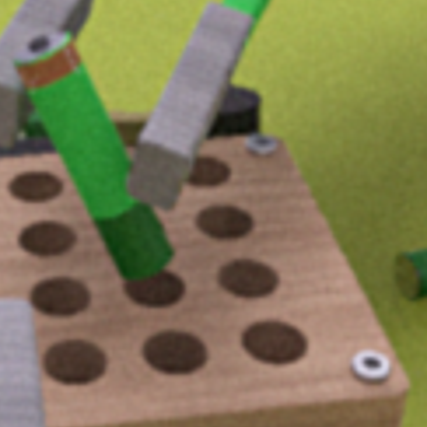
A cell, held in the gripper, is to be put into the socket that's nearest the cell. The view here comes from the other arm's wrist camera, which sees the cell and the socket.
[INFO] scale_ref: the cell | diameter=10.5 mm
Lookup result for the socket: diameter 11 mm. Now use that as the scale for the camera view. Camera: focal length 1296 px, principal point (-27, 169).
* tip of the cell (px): (147, 264)
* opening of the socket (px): (154, 287)
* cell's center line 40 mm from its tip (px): (50, 68)
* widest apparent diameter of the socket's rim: 63 px
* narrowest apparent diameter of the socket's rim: 40 px
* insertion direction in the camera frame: [0.05, 0.82, 0.57]
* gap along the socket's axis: 4.5 mm
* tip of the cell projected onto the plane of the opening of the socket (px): (146, 284)

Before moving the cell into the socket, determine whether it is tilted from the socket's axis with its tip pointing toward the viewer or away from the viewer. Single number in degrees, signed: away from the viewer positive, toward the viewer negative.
-10

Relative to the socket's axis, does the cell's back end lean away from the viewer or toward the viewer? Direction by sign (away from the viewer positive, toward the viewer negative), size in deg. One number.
10

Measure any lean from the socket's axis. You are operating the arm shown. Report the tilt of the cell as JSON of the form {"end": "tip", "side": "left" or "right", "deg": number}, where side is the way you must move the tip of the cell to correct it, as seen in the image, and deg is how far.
{"end": "tip", "side": "left", "deg": 25}

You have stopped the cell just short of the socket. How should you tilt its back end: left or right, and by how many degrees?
Right, 25°
